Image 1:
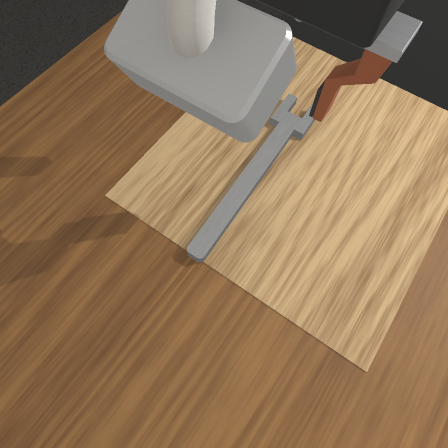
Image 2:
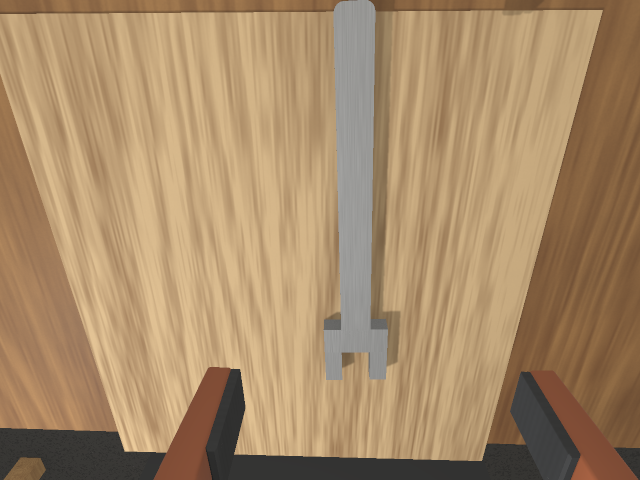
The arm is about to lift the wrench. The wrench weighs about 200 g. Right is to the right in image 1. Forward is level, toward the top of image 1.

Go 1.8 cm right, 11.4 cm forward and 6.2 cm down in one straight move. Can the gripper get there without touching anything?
Yes
